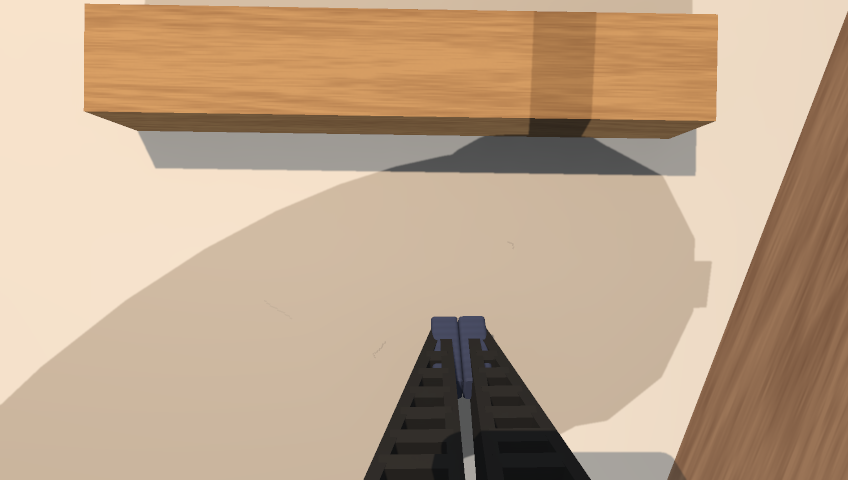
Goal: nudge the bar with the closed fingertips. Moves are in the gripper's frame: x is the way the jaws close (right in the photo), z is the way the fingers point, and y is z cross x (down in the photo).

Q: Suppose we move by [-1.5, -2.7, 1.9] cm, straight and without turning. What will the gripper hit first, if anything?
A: Nothing

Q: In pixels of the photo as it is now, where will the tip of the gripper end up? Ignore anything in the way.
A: [400, 206]

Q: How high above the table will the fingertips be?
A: 1.5 cm

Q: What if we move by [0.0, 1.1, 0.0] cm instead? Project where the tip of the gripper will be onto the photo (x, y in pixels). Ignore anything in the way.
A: [456, 354]

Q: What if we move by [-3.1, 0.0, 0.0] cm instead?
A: [344, 326]

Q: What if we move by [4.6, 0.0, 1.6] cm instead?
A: [608, 284]

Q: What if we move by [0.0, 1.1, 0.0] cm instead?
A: [456, 354]
